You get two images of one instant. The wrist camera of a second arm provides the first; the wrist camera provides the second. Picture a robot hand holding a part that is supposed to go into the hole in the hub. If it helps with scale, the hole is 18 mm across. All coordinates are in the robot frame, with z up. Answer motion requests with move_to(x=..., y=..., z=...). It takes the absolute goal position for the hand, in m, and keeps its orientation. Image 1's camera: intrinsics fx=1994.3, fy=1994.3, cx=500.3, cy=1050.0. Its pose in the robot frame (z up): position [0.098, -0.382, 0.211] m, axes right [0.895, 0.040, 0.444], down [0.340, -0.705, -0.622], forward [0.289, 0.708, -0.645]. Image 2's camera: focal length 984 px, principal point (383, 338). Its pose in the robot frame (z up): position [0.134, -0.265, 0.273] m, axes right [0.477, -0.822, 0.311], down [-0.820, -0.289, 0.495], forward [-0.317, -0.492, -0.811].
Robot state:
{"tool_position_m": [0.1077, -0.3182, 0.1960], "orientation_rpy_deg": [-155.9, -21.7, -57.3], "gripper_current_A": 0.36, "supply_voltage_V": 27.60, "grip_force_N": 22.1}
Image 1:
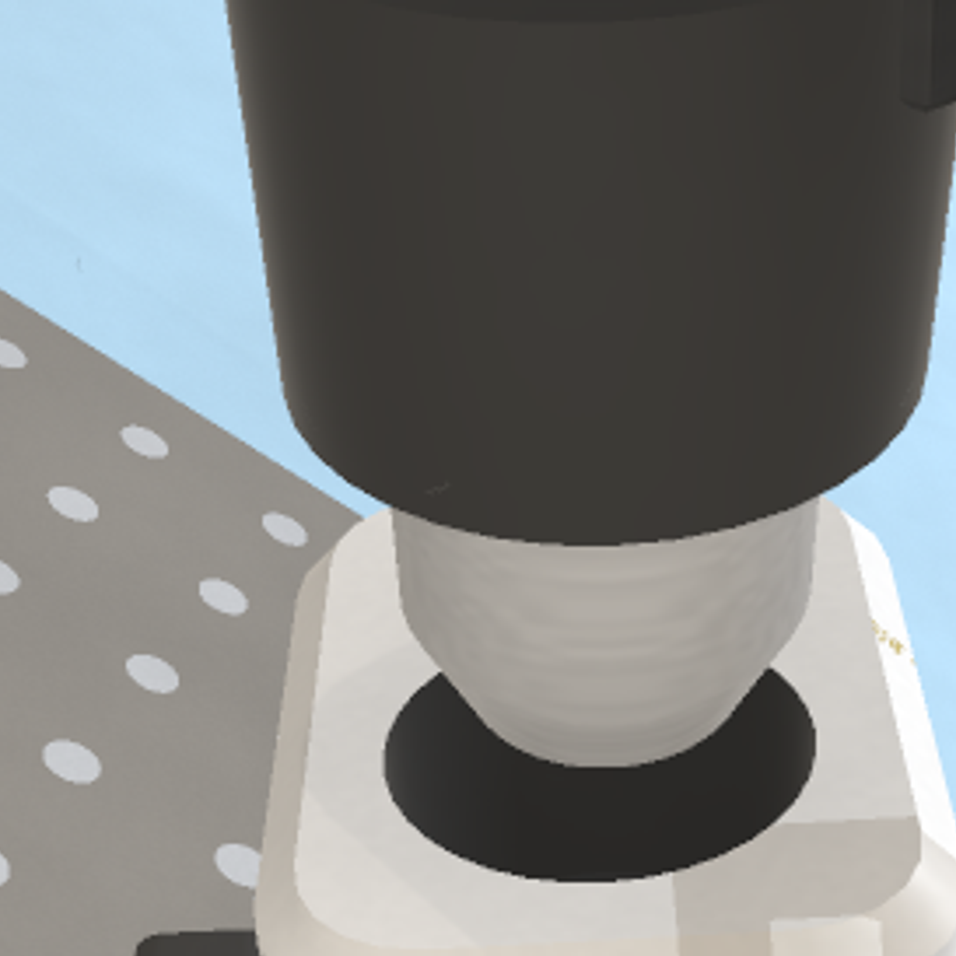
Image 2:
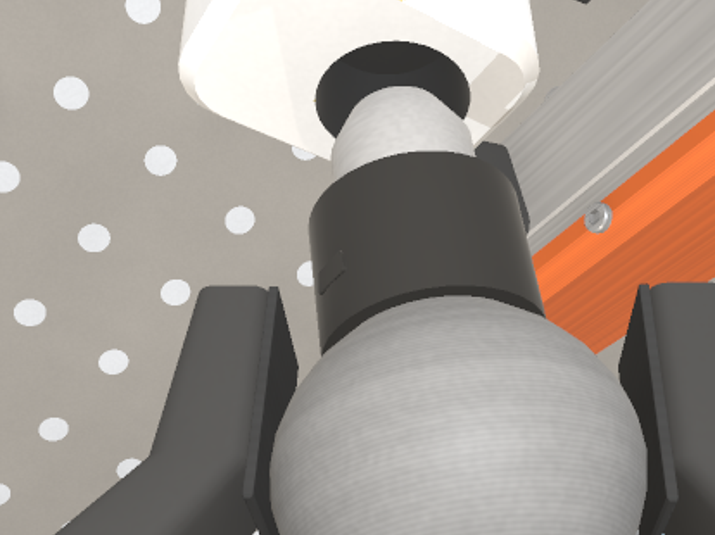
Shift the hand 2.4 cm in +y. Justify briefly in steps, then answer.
Now at [0.1077, -0.3182, 0.1960]
Move by [0.0000, 0.0240, 0.0000]
x: 0.1077 + 0.0000 = 0.1077
y: -0.3182 + 0.0240 = -0.2942
z: 0.1960 + 0.0000 = 0.1960
Answer: move_to(x=0.1077, y=-0.2942, z=0.1960)
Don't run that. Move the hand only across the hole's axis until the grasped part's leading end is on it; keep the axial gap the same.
move_to(x=0.1073, y=-0.3181, z=0.1958)
